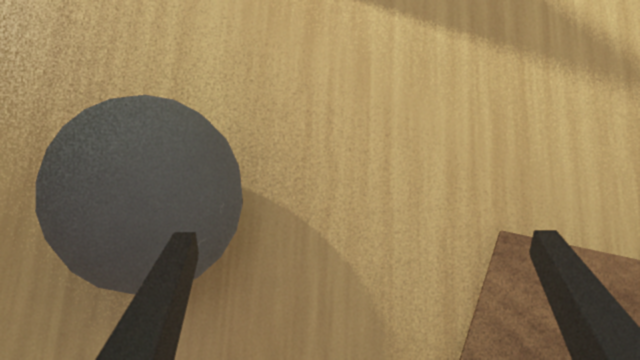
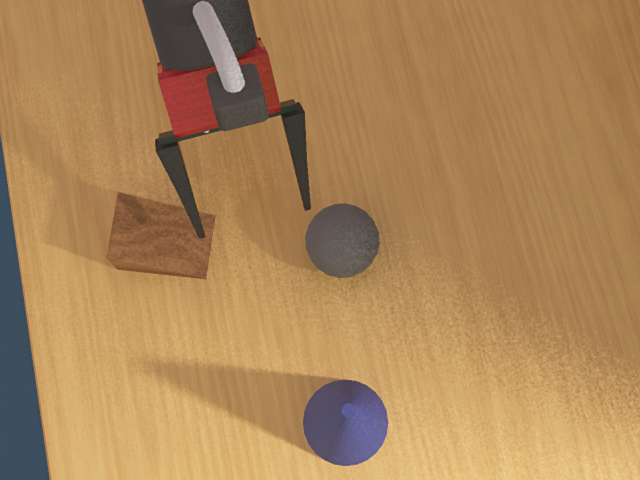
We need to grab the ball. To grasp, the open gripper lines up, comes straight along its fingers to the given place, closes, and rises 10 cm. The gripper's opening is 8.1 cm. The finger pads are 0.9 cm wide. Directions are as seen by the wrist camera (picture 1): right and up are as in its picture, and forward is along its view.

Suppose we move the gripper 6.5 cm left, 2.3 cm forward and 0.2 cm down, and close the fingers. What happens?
It slips out as the fingers close.
